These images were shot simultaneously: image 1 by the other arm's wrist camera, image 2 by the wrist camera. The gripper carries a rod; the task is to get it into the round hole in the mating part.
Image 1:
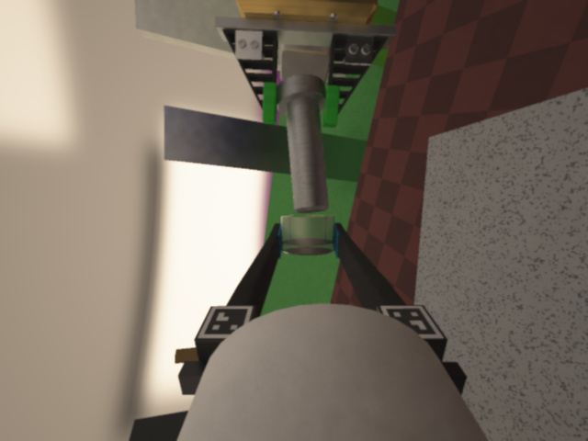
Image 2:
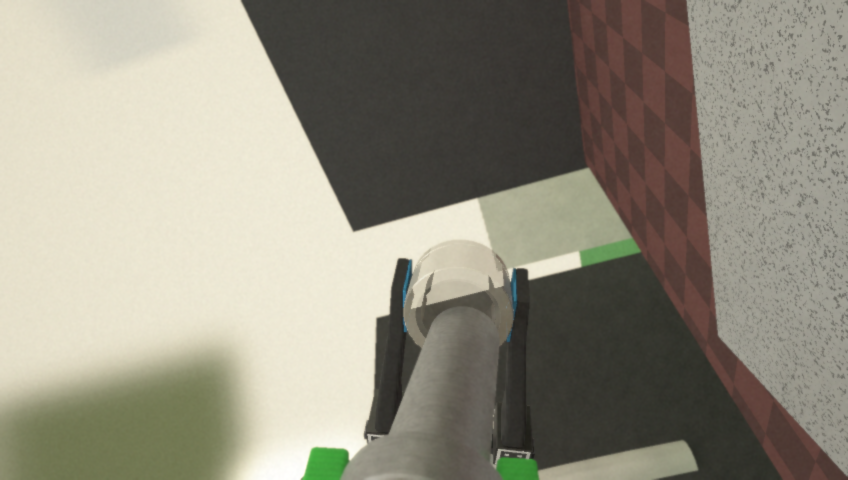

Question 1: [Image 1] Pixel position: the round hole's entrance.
(307, 215)
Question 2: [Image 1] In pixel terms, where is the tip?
(311, 211)
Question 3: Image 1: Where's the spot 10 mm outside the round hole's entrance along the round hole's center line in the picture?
(307, 202)
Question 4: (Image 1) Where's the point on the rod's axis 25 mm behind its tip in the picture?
(308, 176)
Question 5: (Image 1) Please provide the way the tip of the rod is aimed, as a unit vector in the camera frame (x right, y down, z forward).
[0.09, 0.99, -0.07]
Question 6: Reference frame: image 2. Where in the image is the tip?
(464, 336)
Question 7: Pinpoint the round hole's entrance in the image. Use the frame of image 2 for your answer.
(457, 316)
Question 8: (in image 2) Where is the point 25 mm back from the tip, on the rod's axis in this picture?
(455, 374)
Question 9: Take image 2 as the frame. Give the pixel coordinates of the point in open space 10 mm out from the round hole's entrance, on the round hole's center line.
(456, 333)
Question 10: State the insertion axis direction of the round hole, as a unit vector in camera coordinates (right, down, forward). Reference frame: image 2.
[0.11, -0.39, 0.92]
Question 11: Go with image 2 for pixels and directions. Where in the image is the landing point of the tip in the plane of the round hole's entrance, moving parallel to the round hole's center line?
(464, 331)
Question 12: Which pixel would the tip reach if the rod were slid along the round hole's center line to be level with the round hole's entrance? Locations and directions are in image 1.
(311, 216)
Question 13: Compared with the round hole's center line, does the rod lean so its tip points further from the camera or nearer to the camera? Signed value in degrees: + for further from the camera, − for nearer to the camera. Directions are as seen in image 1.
-6.9
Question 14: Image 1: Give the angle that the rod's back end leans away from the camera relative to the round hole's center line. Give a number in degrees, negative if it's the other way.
6.9
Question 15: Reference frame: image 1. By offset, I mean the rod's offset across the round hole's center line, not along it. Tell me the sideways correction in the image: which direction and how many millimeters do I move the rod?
Left, 3.0 mm
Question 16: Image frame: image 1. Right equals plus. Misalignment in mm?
3.0 mm
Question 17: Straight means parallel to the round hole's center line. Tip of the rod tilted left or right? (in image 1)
Right
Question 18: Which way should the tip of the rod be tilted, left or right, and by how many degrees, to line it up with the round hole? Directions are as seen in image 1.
Left, 4.8 degrees
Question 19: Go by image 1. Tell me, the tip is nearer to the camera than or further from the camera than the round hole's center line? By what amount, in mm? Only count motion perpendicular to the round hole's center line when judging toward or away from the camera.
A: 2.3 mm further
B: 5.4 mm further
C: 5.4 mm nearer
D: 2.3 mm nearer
C
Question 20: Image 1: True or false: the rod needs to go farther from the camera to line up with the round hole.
True
